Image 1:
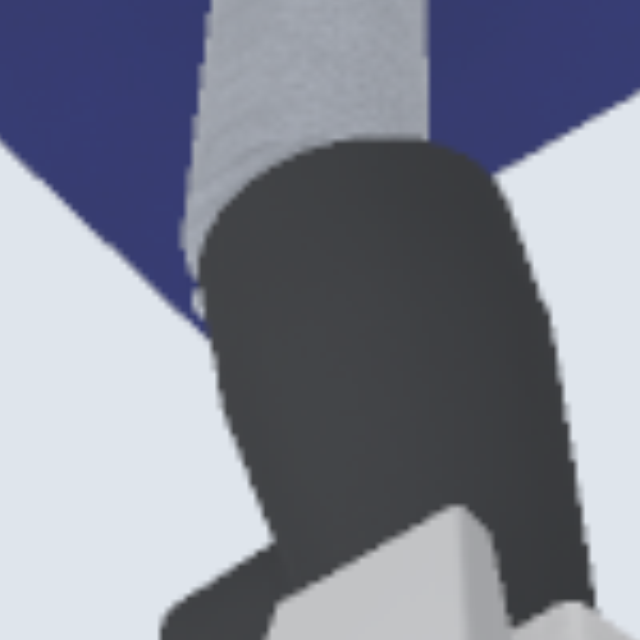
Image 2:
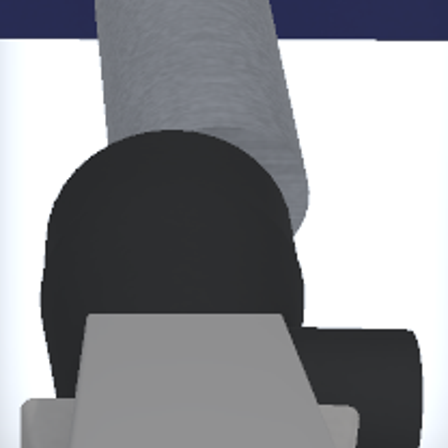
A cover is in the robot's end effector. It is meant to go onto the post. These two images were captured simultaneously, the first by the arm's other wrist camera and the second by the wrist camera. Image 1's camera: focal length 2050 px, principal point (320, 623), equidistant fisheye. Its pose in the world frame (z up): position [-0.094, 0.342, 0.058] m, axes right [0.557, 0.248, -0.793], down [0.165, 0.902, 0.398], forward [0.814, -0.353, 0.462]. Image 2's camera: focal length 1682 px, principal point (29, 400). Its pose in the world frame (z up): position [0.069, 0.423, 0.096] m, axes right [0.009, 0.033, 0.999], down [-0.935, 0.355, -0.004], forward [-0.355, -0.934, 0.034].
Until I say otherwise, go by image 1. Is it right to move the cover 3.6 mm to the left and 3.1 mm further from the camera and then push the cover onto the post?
No. Swing the cover's tail end 12 degrees to the left and 8 degrees nearer to the camera, pivoting on its leading end. Then make that move, and guide it straight on.
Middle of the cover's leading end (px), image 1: (355, 253)
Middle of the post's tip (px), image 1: (308, 241)
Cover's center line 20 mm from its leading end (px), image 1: (412, 458)
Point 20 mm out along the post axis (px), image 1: (300, 412)
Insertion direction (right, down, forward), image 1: [0.02, -0.74, 0.67]
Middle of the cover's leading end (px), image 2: (168, 242)
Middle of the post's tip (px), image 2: (211, 205)
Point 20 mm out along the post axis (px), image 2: (233, 348)
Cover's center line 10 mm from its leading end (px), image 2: (171, 293)
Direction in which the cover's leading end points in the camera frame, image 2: [0.04, -0.55, 0.84]
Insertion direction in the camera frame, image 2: [-0.03, -0.73, 0.68]
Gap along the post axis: 5.4 mm
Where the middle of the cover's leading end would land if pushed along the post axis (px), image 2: (163, 206)
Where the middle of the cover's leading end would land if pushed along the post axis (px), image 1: (356, 210)
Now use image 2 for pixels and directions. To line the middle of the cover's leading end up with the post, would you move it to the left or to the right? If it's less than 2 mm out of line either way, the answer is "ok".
Right
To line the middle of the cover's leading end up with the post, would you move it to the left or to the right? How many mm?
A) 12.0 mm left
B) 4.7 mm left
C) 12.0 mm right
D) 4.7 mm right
D
